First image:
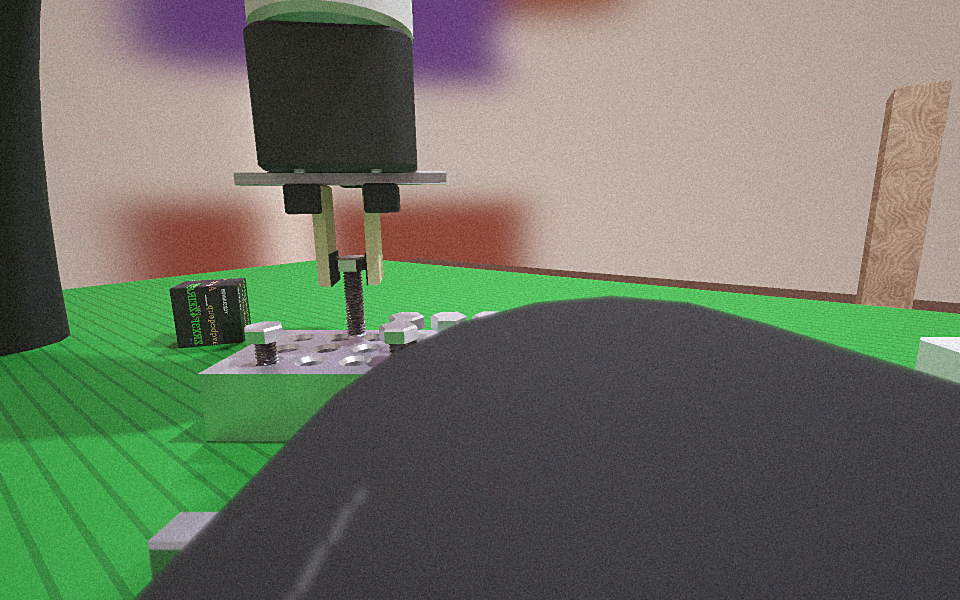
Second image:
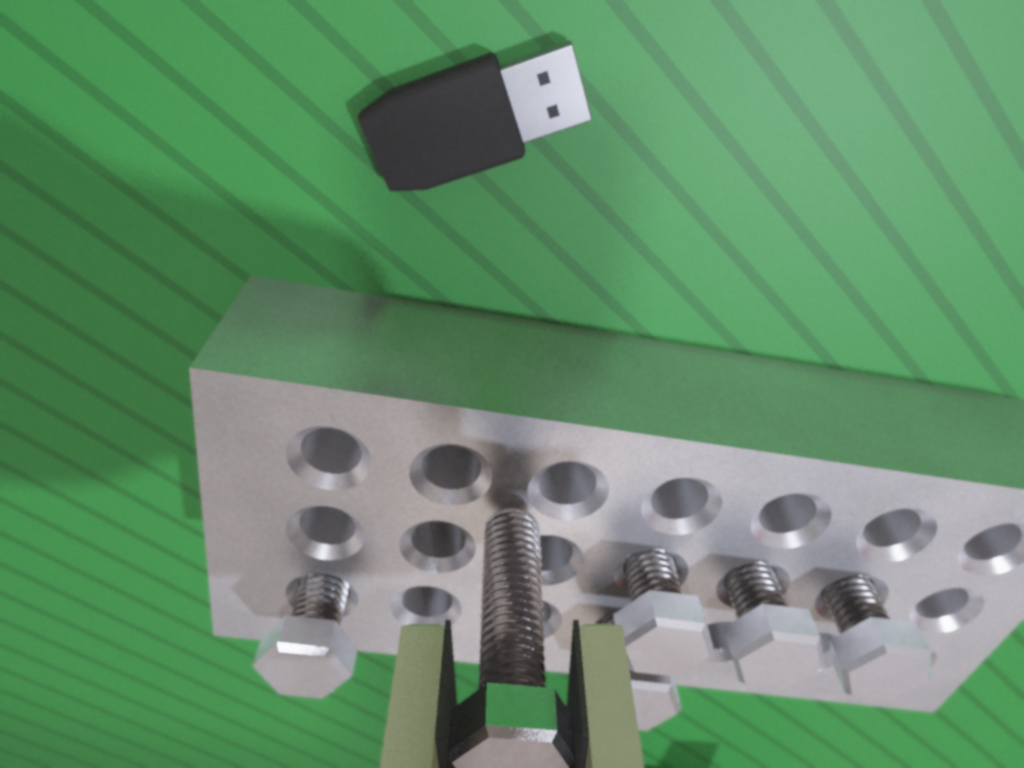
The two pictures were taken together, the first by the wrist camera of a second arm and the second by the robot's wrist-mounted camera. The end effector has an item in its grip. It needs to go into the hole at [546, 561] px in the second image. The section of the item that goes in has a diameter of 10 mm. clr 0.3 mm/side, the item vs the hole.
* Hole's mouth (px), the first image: [367, 348]
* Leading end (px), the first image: [356, 334]
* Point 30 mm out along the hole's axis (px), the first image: [363, 290]
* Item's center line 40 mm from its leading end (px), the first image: [351, 260]
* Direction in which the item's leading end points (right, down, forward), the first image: [0.01, 0.98, 0.20]
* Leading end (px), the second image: [511, 526]
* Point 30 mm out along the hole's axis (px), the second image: [554, 708]
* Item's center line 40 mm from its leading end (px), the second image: [512, 750]
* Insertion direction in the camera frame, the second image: [0.00, -0.57, 0.82]
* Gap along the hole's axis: 3.7 mm
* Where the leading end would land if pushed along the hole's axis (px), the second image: [511, 511]
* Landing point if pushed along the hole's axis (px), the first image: [357, 341]

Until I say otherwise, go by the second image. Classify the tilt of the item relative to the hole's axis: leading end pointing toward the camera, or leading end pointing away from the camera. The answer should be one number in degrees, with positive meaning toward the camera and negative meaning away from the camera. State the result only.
0

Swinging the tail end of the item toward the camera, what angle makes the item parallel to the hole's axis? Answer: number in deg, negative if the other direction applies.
0

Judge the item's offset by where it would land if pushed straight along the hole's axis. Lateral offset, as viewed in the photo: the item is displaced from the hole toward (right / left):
Left

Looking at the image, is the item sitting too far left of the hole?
Yes

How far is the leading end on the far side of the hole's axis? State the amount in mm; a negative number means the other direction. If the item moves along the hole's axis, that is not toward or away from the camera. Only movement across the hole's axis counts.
-13.6

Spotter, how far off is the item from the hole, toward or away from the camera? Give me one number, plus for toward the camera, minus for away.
+13.6 mm

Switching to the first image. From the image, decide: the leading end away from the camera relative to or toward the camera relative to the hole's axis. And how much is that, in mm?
Away, 14.2 mm

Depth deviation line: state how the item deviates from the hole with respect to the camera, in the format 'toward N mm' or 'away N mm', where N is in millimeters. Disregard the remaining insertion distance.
away 14.2 mm
